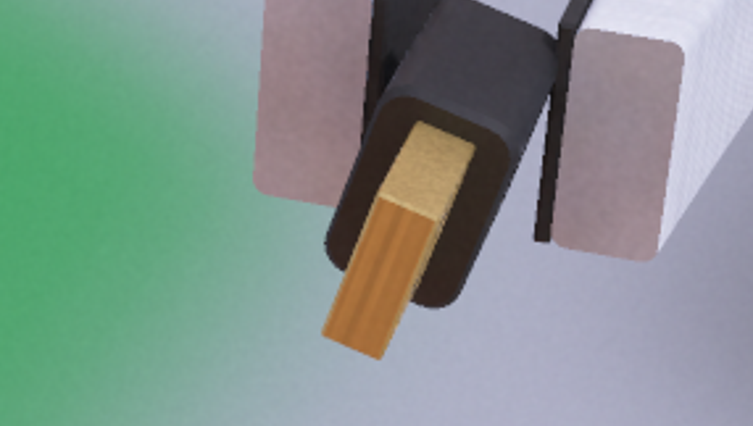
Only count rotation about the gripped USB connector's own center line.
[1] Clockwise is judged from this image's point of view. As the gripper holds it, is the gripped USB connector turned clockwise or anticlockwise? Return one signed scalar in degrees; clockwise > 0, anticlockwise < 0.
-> 15

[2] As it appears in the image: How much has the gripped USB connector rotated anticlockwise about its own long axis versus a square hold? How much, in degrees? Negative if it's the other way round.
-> -15

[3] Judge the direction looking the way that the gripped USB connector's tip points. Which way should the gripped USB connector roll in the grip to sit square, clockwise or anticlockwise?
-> clockwise

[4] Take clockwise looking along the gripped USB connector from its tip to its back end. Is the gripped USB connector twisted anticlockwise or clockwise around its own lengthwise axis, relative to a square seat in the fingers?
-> clockwise
